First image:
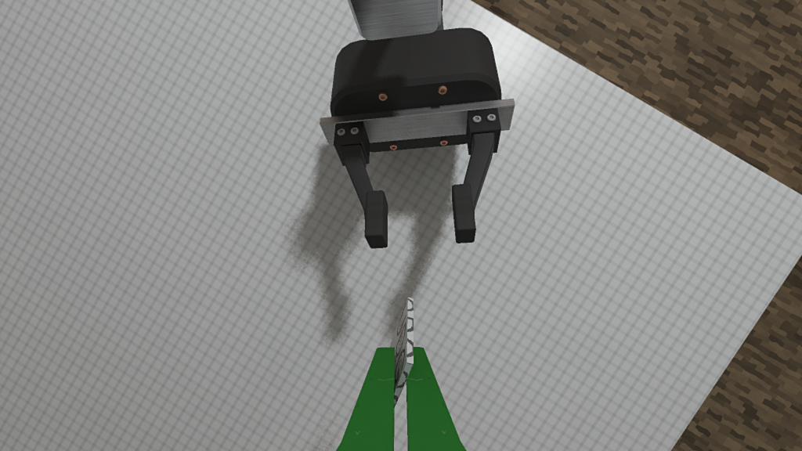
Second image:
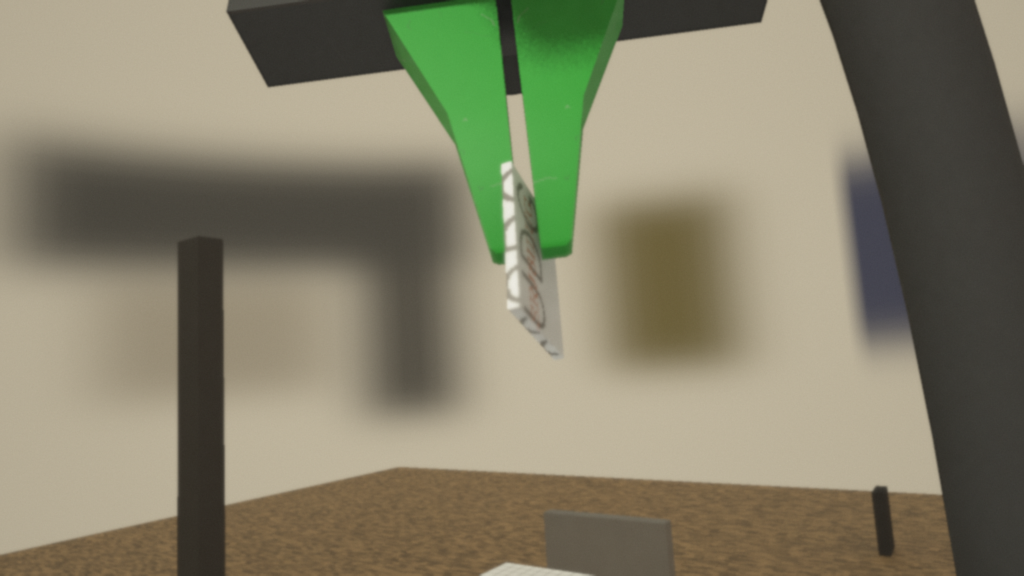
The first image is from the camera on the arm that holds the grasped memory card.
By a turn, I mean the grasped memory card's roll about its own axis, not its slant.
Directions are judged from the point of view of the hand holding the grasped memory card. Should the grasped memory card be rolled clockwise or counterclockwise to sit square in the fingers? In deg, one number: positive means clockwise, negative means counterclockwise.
-17
